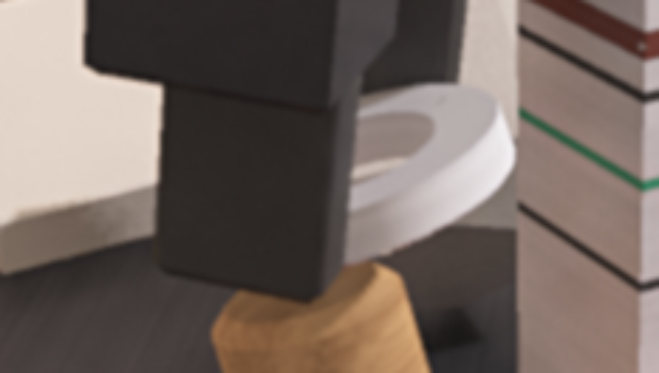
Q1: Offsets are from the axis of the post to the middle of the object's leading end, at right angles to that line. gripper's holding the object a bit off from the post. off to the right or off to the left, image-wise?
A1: to the right
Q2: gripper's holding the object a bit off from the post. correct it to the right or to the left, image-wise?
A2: to the left
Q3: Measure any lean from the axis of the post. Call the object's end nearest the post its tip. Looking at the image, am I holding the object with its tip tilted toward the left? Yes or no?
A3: No
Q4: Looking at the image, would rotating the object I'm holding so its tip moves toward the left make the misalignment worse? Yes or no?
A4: No
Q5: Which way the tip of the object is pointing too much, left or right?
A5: It points too much to the right.
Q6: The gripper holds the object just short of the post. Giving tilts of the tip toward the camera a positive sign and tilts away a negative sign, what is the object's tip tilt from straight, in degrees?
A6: -3°
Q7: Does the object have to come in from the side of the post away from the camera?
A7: Yes
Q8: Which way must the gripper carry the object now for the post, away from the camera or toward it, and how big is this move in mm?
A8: Toward the camera, 4 mm.
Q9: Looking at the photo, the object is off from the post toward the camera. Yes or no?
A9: No
